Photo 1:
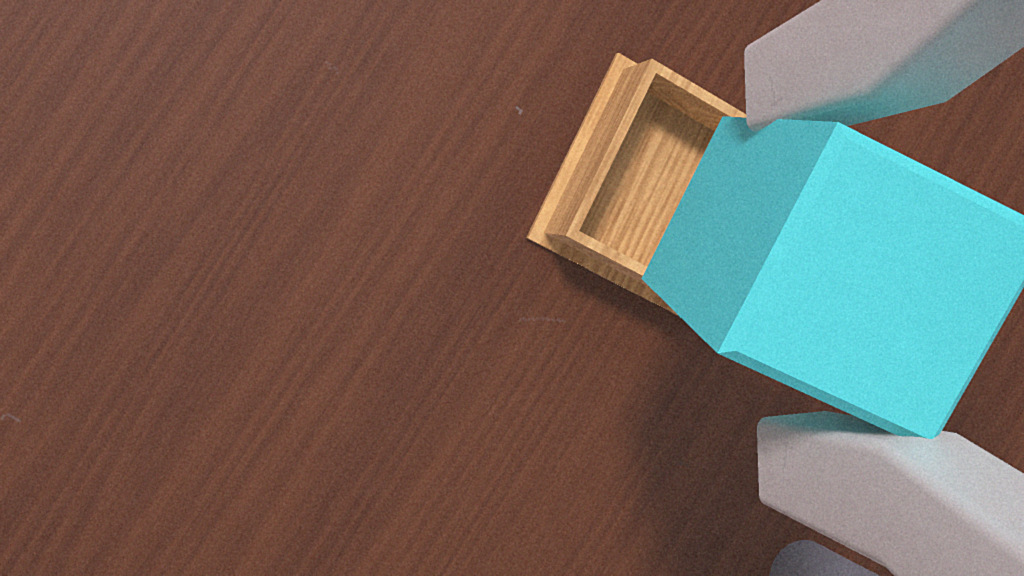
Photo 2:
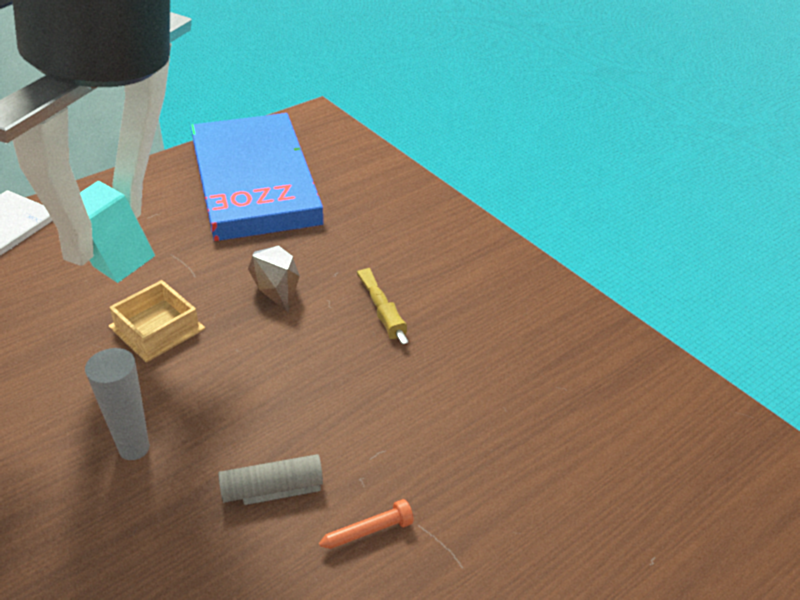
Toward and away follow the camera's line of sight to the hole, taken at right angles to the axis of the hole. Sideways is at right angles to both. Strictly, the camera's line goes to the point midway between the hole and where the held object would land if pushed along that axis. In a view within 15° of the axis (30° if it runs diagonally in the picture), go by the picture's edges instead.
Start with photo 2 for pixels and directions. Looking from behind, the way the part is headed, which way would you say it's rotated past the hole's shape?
Counterclockwise.

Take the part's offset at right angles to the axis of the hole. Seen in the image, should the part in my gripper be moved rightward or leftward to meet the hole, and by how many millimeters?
Rightward, 8 mm

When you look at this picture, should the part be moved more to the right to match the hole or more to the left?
right

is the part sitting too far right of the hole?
no

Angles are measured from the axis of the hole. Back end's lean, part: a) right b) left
b

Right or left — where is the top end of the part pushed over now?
It is pushed over to the left.

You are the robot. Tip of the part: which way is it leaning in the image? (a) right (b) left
a

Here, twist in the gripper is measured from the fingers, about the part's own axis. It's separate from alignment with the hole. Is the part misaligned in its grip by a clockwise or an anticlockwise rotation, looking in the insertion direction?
Clockwise

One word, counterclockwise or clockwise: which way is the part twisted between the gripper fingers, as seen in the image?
clockwise

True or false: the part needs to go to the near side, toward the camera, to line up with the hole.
False

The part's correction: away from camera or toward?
Away from the camera.
